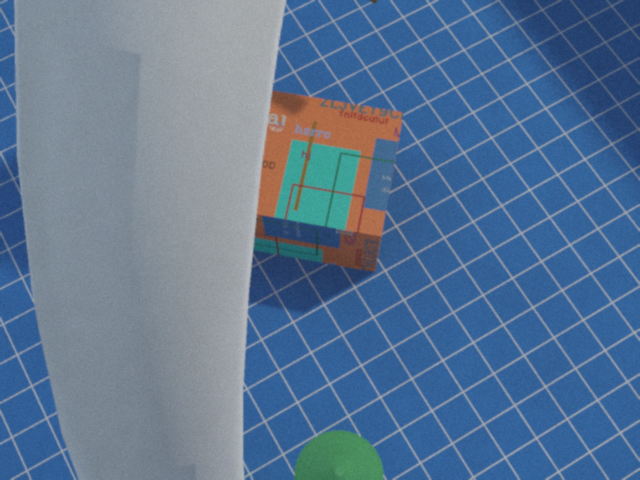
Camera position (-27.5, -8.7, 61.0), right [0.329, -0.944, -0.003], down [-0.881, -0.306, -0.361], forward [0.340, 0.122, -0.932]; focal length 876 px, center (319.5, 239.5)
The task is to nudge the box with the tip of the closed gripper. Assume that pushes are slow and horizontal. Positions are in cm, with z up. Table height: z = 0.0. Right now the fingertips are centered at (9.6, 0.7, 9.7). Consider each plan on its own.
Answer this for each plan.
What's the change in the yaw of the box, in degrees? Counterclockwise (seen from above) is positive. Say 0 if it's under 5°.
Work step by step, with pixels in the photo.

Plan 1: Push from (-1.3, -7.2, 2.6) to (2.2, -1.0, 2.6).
Center of mass: (318, 182)
Path: (421, 206) to (355, 140)
Looking along the push, its line passes 4.6 cm right of the center of mass.
Pushing on the right turns it counterclockwise.
Answer: 37

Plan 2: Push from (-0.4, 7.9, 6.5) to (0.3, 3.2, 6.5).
Center of mass: (318, 182)
Path: (226, 108) to (292, 119)
Looking along the push, its line passes 3.1 cm left of the center of mass.
Pushing on the left turns it clockwise.
Answer: -17

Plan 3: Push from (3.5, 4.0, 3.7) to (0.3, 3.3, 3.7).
Center of mass: (318, 182)
Path: (297, 98) to (292, 138)
Looking along the push, its line passes 2.3 cm right of the center of mass.
Pushing on the right turns it counterclockwise.
Answer: 8

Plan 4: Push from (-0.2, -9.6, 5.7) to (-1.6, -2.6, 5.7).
Center of mass: (318, 182)
Path: (463, 184) to (362, 172)
Looking along the push, its line passes 0.1 cm right of the center of mass.
That leaves almost no lever to turn it.
Answer: 0

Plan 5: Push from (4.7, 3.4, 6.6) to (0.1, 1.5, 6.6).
Center of mass: (318, 182)
Path: (311, 67) to (314, 128)
Looking along the push, its line passes 0.1 cm right of the center of mass.
That leaves almost no lever to turn it.
Answer: 0
